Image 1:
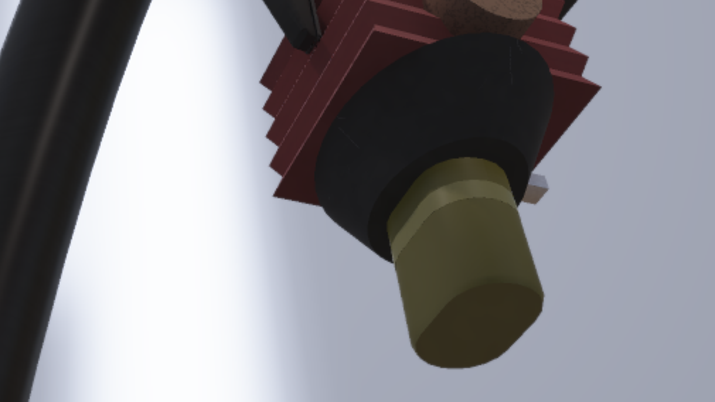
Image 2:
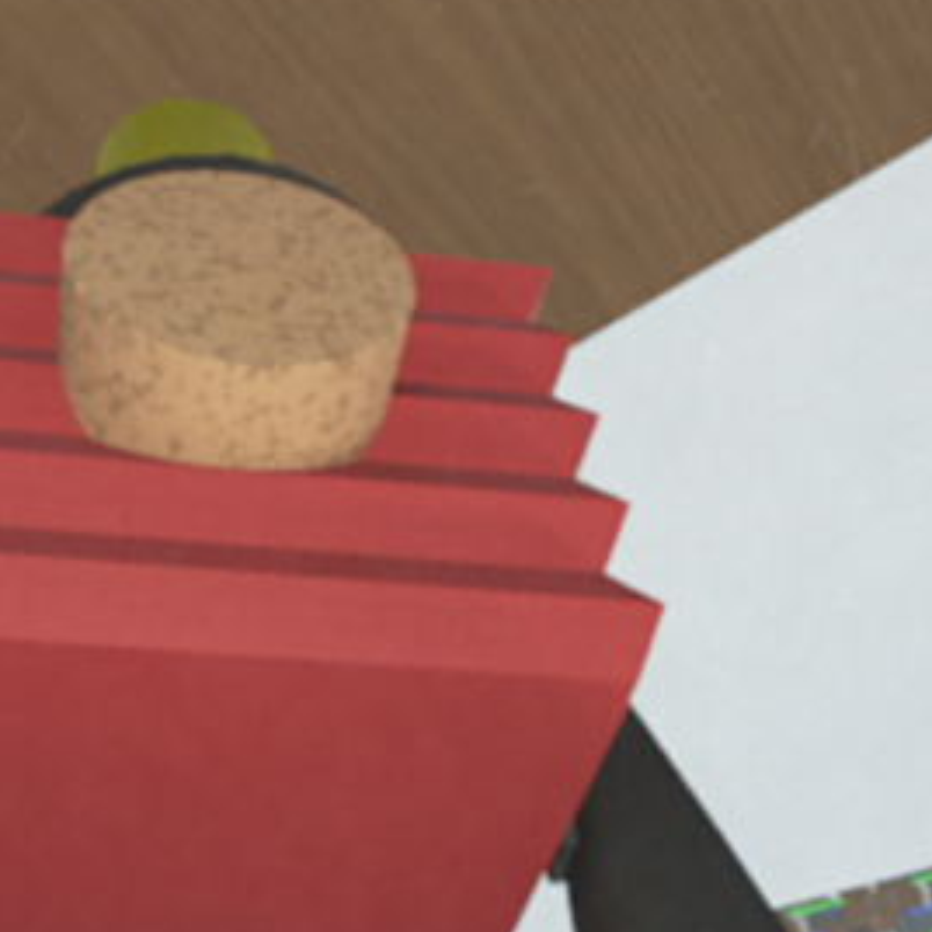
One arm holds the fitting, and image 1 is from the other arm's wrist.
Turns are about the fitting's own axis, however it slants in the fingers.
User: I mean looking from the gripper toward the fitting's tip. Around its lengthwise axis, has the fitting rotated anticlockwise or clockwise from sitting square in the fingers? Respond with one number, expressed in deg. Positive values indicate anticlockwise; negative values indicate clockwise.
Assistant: -6
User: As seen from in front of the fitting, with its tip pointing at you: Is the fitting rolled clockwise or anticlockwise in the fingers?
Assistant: Anticlockwise
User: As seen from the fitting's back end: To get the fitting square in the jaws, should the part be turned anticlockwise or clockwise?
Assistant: Anticlockwise
